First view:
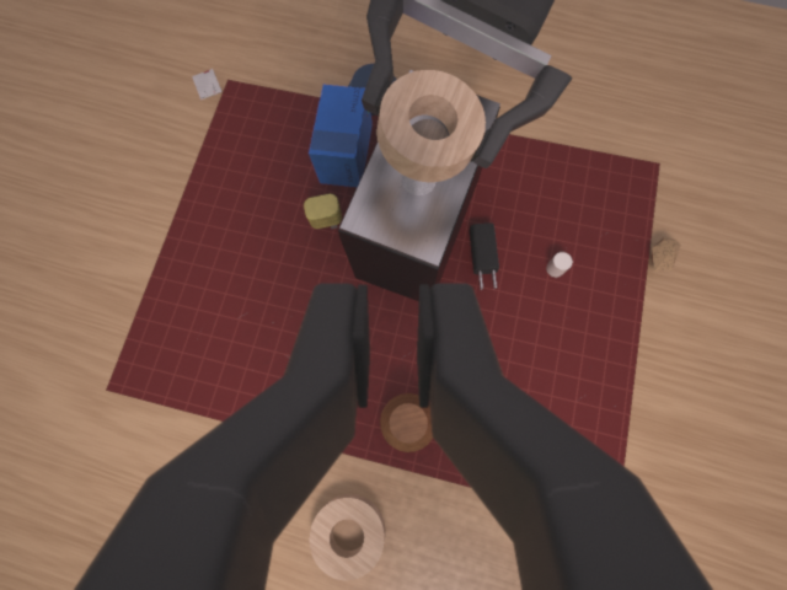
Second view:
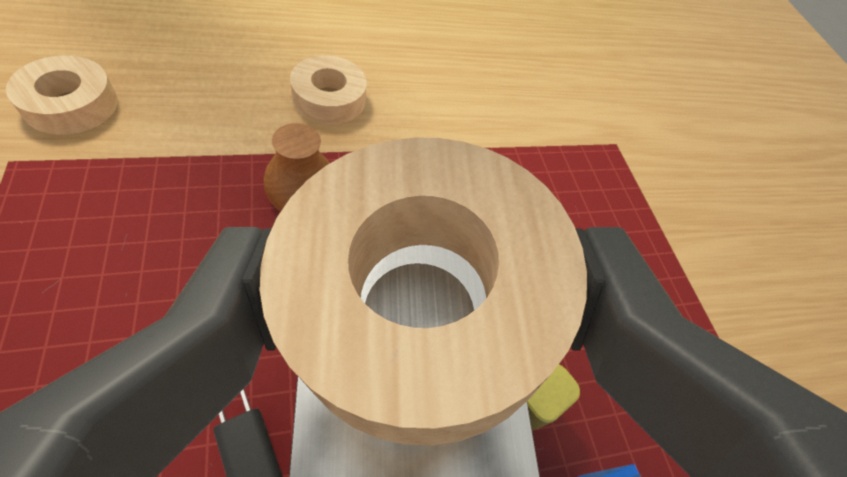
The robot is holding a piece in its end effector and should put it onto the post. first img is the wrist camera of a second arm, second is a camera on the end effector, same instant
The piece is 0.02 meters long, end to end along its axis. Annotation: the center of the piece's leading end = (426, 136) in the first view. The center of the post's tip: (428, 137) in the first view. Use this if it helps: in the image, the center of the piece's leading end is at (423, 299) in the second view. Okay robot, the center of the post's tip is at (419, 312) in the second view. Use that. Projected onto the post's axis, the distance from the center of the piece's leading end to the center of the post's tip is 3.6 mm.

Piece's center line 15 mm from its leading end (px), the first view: (431, 122)
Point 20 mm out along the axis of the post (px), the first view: (432, 118)
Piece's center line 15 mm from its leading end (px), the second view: (423, 268)
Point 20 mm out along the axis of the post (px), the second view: (426, 271)
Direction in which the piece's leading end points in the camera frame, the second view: [0.00, 0.52, 0.85]
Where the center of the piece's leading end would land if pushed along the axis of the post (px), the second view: (422, 305)
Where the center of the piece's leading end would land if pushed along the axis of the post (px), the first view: (426, 139)
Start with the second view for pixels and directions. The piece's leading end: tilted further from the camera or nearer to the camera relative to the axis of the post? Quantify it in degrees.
Further, 1°
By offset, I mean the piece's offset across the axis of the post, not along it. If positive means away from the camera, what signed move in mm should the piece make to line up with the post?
-1.7 mm
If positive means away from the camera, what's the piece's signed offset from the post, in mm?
+1.7 mm
